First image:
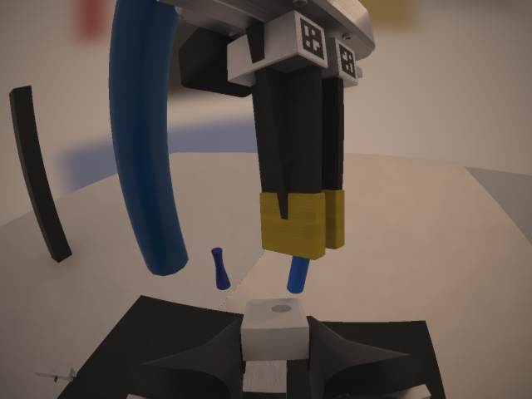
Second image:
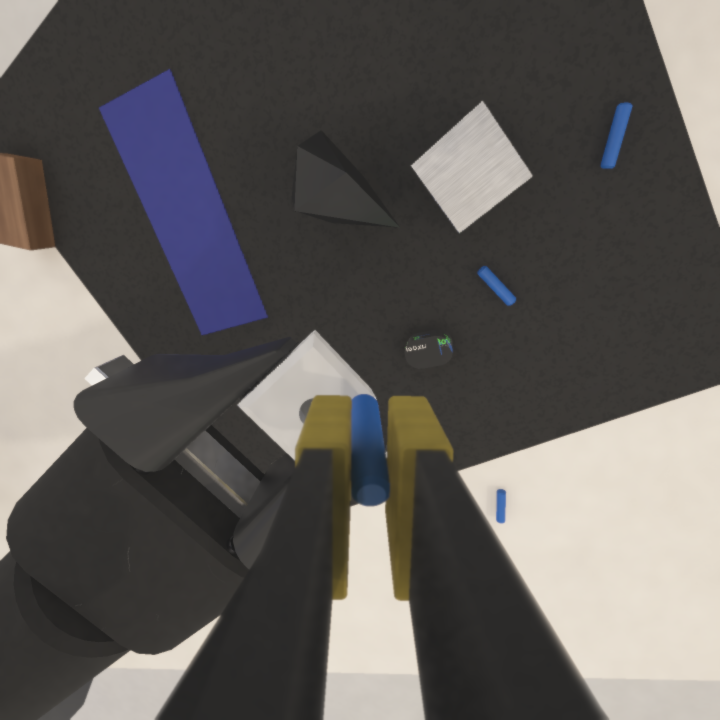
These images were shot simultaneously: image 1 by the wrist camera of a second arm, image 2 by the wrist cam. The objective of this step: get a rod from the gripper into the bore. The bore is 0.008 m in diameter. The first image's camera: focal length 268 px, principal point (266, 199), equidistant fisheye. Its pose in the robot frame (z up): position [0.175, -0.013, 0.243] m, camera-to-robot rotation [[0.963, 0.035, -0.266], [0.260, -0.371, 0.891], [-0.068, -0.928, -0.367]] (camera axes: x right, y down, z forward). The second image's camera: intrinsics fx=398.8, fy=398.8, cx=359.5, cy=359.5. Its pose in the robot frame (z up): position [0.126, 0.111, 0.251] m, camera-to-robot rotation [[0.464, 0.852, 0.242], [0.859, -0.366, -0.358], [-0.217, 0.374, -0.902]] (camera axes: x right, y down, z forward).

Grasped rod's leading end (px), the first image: (294, 290)
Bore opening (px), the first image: (281, 308)
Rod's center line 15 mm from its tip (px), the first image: (301, 259)
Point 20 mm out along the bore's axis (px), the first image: (280, 259)
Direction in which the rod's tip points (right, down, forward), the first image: [-0.14, 0.97, 0.21]
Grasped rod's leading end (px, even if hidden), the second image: (363, 404)
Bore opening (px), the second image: (314, 413)
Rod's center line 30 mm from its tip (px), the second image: (371, 491)
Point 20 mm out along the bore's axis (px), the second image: (312, 440)
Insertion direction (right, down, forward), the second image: [-0.09, -0.14, 0.99]
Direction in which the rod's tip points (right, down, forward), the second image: [-0.04, -0.42, 0.91]
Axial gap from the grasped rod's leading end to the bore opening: 3.5 mm
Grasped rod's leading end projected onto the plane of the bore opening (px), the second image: (362, 401)
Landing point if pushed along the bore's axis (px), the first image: (294, 298)

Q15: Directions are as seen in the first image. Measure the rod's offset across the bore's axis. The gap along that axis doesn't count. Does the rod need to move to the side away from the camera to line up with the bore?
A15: No

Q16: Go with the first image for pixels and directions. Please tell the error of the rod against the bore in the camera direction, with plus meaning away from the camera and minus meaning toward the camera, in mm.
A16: +11.2 mm

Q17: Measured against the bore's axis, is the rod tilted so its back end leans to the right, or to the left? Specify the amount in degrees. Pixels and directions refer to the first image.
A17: Right, 10.8 degrees

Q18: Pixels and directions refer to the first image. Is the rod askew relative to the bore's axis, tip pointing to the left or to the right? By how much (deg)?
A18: Left, 10.8 degrees

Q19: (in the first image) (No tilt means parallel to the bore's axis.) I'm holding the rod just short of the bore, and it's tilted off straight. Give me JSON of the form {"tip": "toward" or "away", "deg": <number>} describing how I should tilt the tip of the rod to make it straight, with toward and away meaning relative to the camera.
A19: {"tip": "toward", "deg": 12.6}

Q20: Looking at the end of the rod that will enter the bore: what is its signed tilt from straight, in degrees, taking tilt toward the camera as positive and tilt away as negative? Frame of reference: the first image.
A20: -12.6°

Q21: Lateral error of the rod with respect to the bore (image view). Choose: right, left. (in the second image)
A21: Right
